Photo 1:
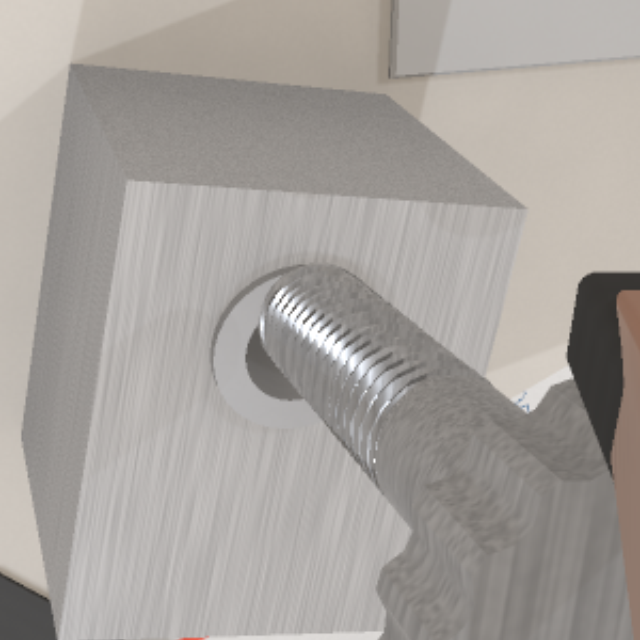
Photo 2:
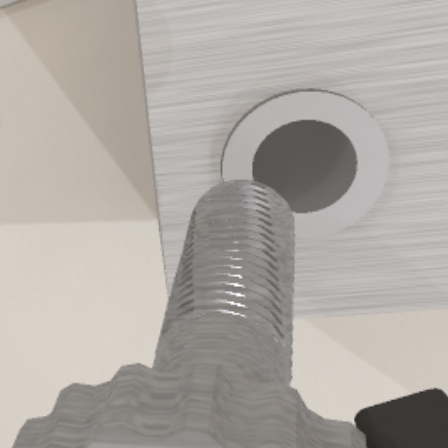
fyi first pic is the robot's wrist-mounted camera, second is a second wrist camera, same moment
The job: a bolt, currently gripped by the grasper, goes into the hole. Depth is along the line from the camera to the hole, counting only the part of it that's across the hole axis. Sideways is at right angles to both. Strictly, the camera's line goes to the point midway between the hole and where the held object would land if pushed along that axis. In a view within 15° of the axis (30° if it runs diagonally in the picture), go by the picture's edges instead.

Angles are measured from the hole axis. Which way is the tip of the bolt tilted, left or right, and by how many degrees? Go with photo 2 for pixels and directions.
Right, 10.1 degrees

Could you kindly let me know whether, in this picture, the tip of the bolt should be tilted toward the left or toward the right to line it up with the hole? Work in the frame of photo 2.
The tip should be tilted toward the left.

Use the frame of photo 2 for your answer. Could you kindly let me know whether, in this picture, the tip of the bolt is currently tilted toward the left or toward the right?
The tip is tilted toward the right.

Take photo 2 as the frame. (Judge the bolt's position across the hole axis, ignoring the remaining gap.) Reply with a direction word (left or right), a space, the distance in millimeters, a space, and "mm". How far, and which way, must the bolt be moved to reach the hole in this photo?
right 9.3 mm
